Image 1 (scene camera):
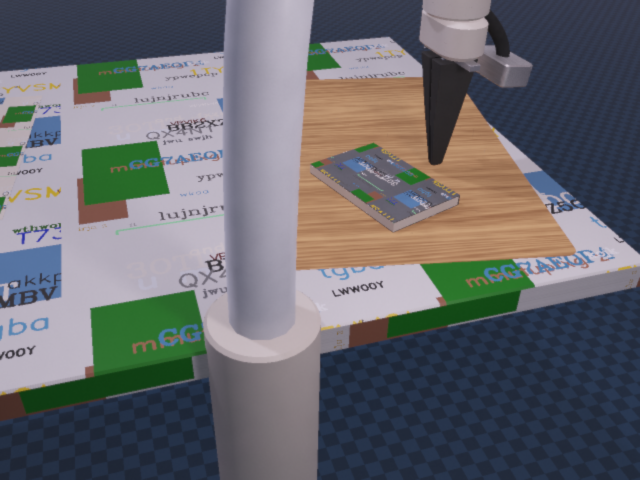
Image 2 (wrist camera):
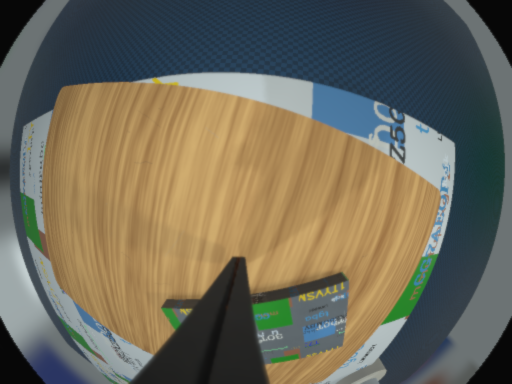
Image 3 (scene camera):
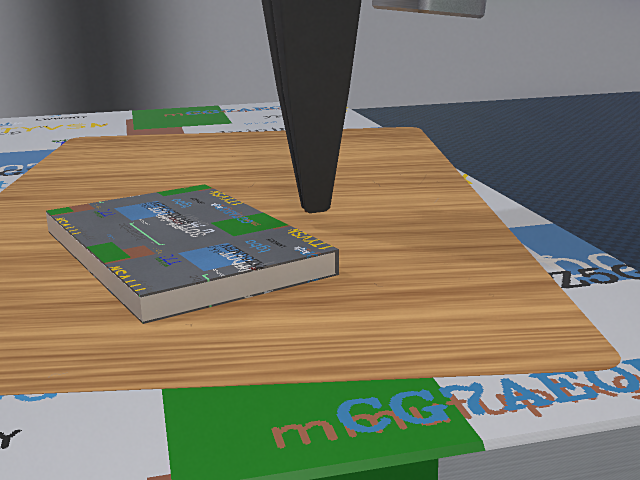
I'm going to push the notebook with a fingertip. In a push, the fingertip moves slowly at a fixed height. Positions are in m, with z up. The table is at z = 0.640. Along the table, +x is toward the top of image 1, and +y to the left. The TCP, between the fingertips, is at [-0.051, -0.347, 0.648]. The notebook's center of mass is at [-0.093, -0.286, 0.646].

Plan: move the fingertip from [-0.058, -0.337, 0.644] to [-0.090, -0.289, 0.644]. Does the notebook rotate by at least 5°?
No.
